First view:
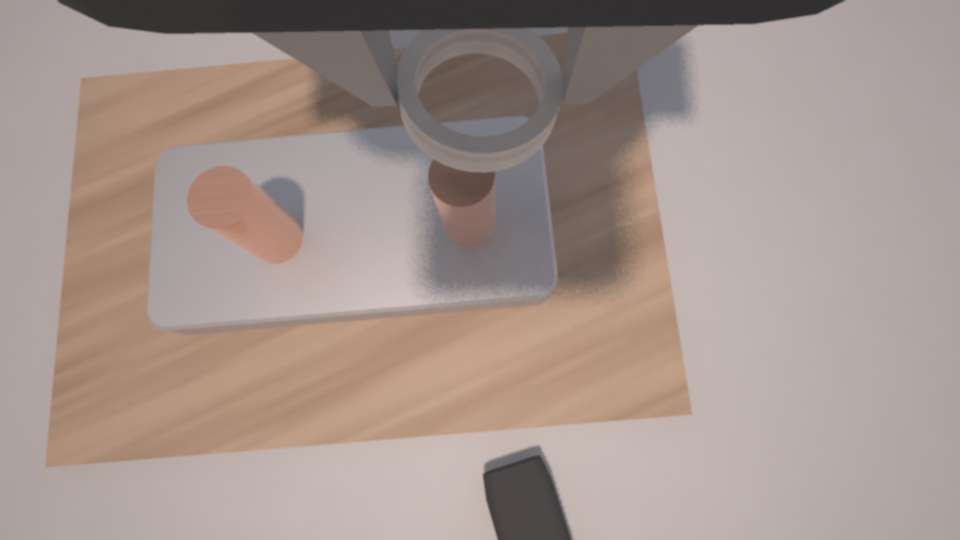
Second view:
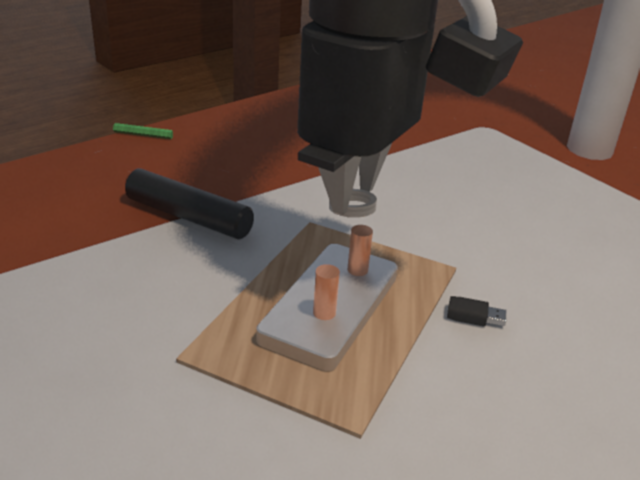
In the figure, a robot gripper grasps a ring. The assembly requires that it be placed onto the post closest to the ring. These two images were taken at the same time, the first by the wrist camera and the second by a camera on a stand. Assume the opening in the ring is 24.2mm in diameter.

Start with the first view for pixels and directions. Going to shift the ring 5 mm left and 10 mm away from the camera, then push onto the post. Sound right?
No. That move goes the wrong way. Tilt the ring's top 6° left and 5° towards the camera, pivoting on its leading end. Shift the ring 5 mm left and 10 mm towards the camera. Then slide it straight on.
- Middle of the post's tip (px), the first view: [461, 175]
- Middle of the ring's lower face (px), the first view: [478, 103]
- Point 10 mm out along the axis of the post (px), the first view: [457, 155]
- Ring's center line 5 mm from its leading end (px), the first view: [479, 87]
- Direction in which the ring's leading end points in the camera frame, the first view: [-0.06, 0.32, 0.94]
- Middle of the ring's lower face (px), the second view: [352, 208]
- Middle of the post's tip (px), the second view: [362, 230]
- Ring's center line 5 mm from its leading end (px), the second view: [352, 200]
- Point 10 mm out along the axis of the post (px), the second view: [363, 217]
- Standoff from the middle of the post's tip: 11 mm
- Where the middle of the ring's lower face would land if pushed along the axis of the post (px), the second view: [351, 222]
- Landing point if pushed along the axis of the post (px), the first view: [480, 130]
